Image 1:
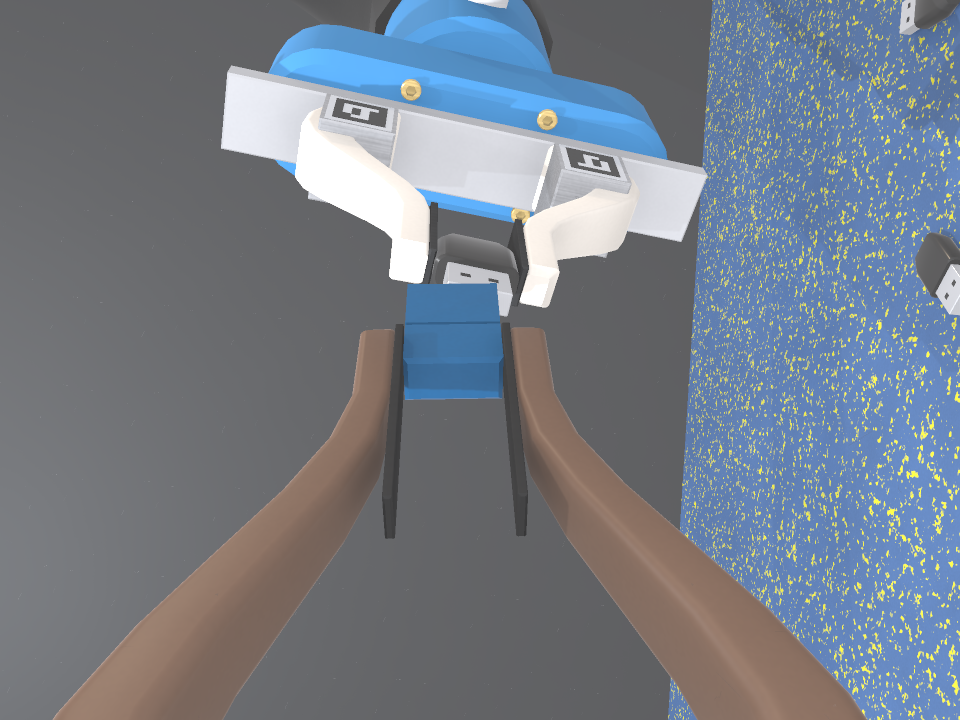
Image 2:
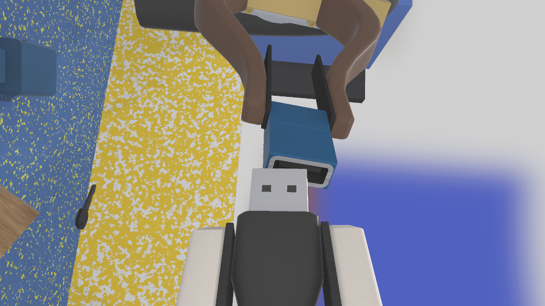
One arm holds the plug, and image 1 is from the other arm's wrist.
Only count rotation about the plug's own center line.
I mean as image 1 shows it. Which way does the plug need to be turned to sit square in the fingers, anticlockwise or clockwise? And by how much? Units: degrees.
Anticlockwise, 0.2°
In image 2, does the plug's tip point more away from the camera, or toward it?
Away
